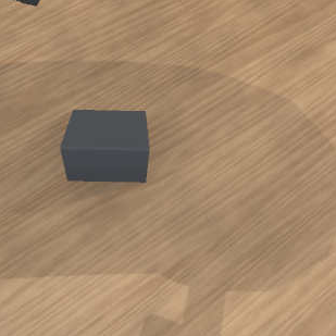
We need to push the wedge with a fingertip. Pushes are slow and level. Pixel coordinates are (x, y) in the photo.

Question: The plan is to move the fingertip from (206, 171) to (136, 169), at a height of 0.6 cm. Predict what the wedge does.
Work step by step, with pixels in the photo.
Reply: In the photo, it goes mostly left.
The center of mass is at (107, 145). Projected to the push's height, it's at (107, 151).
The push's line passes below the center of mass.
Pushing left, below the center of mass, turns it clockwise.
Answer: It slides, and turns clockwise by about 25° (seen from above).
